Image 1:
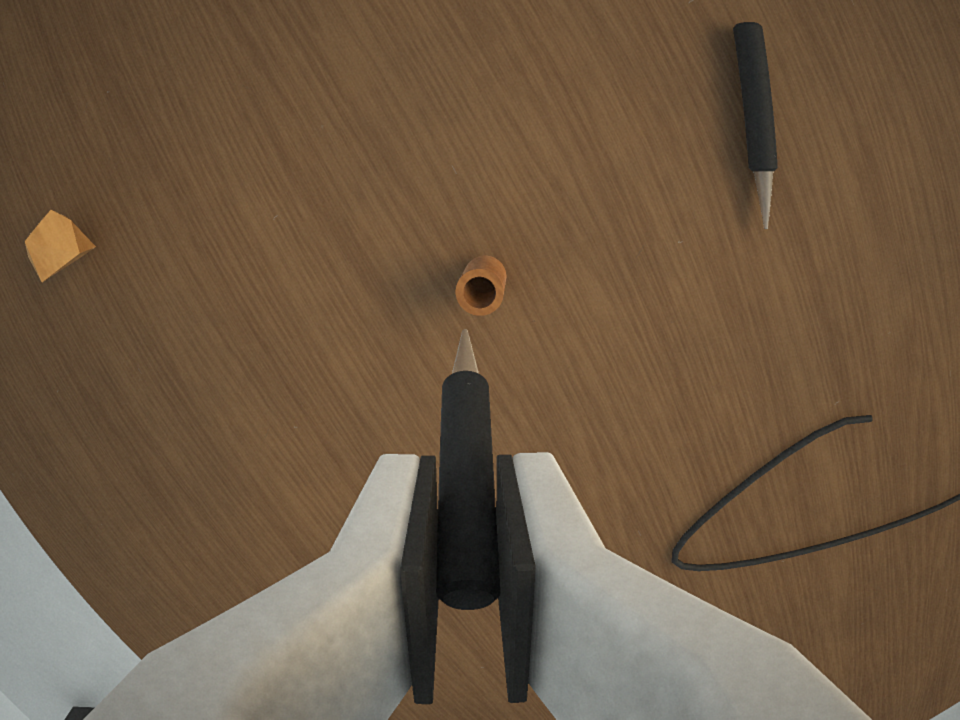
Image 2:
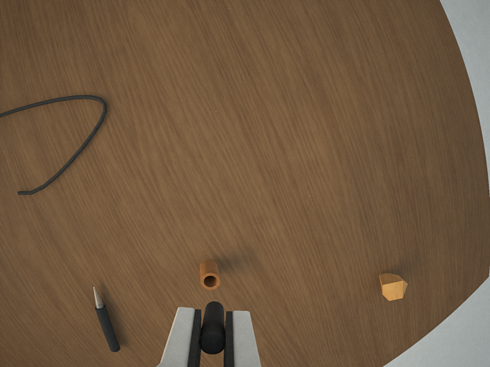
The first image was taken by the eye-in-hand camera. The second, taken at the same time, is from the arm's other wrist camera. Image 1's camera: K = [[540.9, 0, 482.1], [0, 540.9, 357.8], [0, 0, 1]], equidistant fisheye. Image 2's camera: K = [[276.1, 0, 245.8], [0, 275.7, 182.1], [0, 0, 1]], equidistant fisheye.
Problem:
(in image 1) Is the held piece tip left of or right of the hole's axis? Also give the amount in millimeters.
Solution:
Left, 1 mm
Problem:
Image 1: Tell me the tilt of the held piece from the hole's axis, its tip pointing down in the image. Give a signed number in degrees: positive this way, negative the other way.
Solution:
-19
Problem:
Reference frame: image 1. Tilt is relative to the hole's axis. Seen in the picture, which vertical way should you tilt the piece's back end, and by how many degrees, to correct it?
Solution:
Up, 19°
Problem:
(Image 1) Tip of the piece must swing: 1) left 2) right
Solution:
2
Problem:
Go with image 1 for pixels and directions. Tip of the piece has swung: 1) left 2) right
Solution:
1
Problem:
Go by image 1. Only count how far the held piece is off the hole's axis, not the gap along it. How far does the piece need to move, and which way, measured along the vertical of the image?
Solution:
2 mm toward the top
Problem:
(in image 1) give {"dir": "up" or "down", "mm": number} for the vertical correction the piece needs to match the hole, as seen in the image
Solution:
{"dir": "up", "mm": 2}
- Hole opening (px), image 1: (479, 292)
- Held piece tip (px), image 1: (465, 331)
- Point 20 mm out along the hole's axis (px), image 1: (472, 312)
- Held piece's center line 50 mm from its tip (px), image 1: (467, 515)
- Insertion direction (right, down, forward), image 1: [0.08, -0.35, 0.93]
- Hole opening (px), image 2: (210, 281)
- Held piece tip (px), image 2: (215, 301)
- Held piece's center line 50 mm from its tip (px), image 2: (213, 329)
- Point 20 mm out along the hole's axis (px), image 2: (212, 297)
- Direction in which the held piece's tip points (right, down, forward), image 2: [-0.09, 0.18, 0.98]
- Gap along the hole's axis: 28 mm
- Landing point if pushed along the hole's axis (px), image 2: (212, 278)
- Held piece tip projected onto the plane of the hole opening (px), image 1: (475, 300)
